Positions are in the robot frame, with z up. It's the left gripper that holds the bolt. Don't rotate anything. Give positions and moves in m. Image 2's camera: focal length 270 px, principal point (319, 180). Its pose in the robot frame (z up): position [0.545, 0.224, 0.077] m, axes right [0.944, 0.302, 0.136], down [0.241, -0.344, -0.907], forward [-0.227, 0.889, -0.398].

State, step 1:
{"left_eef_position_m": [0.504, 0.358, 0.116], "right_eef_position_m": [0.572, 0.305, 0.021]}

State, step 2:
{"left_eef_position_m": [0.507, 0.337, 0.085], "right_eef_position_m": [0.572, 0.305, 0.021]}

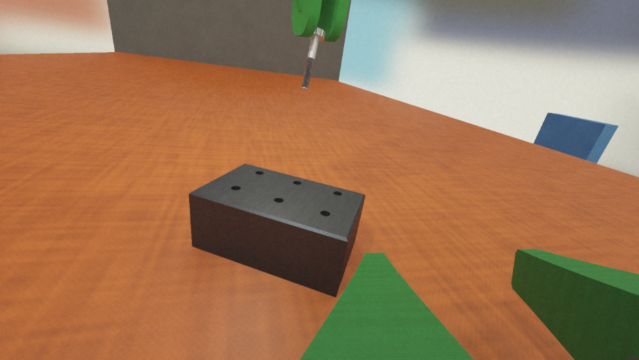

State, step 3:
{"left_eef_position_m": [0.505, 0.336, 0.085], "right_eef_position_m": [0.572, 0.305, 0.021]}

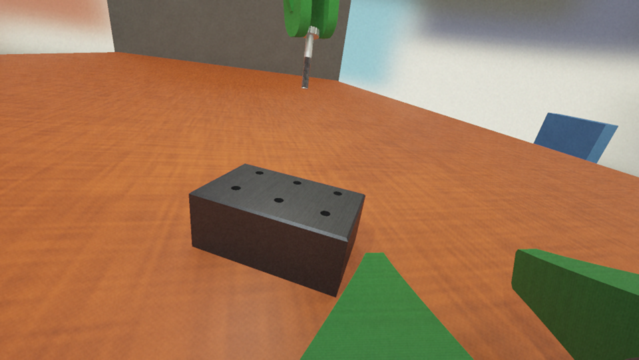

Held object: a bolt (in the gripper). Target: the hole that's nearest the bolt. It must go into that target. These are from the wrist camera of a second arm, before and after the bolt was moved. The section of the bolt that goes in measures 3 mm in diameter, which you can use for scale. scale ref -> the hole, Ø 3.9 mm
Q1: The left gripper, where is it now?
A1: [0.505, 0.336, 0.085]

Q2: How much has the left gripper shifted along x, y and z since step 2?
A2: [-0.002, -0.001, 0.000]

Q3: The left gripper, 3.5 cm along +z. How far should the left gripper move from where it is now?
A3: [0.000, 0.000, 0.035]
